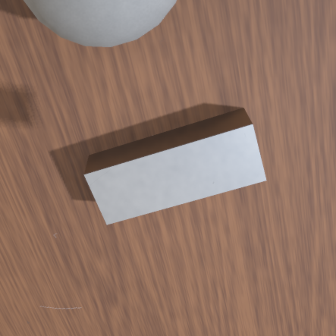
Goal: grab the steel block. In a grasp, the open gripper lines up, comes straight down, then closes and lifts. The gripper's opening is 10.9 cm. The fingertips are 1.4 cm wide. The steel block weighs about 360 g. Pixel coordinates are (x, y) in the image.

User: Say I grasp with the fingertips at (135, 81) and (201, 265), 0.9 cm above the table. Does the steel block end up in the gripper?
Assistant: Yes
